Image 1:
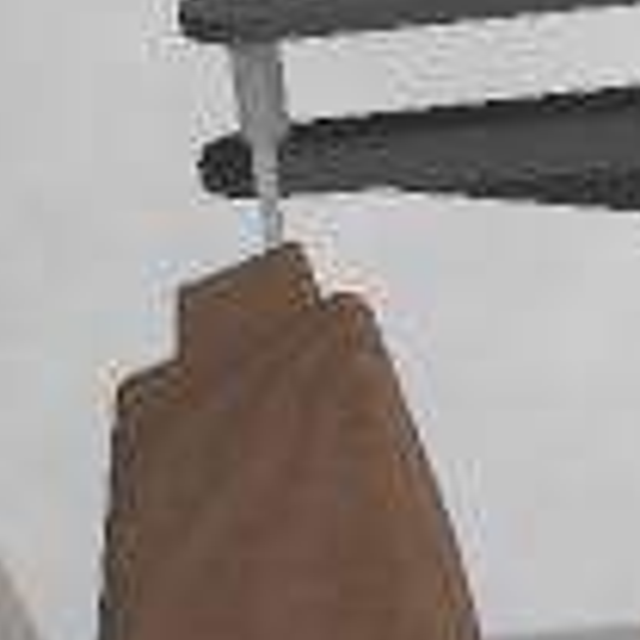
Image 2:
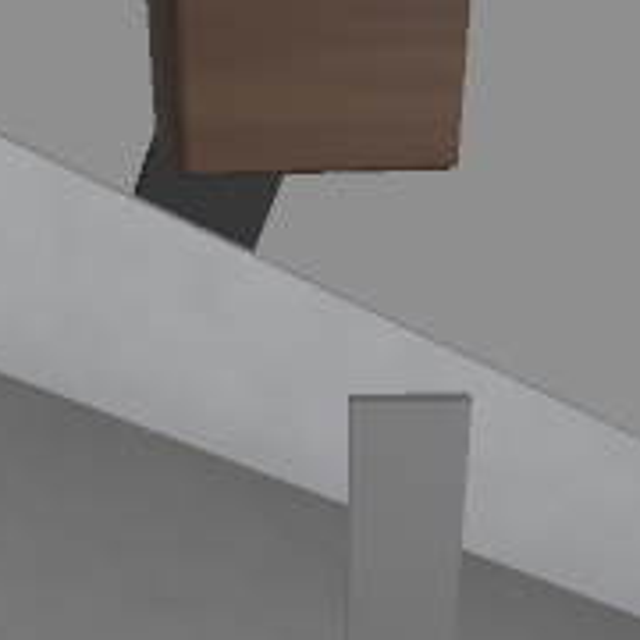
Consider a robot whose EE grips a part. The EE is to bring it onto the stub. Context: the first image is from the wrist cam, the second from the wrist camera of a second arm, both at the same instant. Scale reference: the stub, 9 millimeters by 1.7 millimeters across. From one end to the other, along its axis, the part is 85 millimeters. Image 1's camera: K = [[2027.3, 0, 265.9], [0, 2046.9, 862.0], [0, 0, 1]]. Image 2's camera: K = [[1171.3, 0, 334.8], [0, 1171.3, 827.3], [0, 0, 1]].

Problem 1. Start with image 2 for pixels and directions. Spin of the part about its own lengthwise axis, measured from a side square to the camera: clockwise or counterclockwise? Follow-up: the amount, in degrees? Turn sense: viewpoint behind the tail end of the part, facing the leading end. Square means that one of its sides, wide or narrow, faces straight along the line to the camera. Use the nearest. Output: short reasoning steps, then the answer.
Across its leading end, its midline runs from [166, 162] to [433, 155]
Square to the camera, that would run from [165, 155] to [440, 161]
So it's rolled about 14° counterclockwise
So: 14 degrees counterclockwise
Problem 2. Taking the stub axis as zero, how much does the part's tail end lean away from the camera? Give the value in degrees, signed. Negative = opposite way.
-1
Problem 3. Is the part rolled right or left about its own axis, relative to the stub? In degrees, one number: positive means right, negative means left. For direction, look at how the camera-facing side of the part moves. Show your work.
Across its leading end, its midline runs from [166, 162] to [433, 155]
Matched to the stub, that would run from [165, 156] to [440, 161]
So it's rolled about 14° right
So: 14
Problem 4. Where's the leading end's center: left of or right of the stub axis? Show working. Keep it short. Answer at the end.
Leading end at [303, 158], stub at [410, 397]
Gap along the axis ≈ 15.4 mm
Pushed straight on, it lands at [306, 394]
Its miss has a component of 103.7 px left
Scale that way ≈ 13.5 px/mm
Offset = 103.7 / 13.5 = 7.7 mm
So: Left
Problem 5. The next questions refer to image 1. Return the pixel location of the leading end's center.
[277, 366]
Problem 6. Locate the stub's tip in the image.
[269, 209]
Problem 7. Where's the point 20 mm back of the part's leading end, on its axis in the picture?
[288, 465]
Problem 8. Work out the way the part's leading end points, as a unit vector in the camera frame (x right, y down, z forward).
[-0.03, -0.56, 0.83]
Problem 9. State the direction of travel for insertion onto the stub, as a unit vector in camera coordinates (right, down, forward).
[-0.03, -0.58, 0.82]
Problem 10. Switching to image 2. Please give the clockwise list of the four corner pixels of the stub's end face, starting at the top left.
[348, 394], [469, 393], [472, 400], [349, 401]
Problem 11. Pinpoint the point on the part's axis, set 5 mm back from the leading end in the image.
[304, 68]
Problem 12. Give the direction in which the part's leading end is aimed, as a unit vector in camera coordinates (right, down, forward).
[-0.02, 0.78, 0.63]
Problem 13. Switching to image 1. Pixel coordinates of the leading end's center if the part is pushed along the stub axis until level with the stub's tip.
[272, 298]
